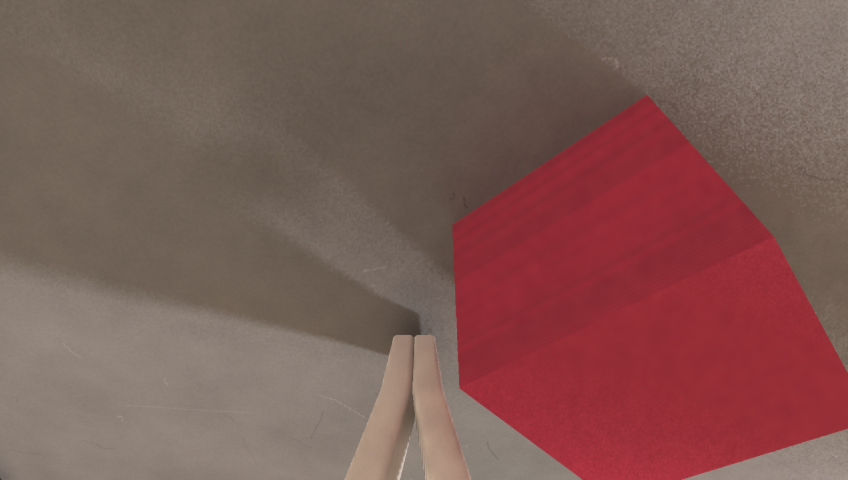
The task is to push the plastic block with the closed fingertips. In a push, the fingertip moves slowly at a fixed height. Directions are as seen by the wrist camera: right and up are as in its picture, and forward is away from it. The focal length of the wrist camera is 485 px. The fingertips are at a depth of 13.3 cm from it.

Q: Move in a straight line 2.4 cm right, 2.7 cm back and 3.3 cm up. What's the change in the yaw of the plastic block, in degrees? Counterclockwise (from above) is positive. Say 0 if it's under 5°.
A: -35

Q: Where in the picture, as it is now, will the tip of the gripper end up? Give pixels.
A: (521, 233)
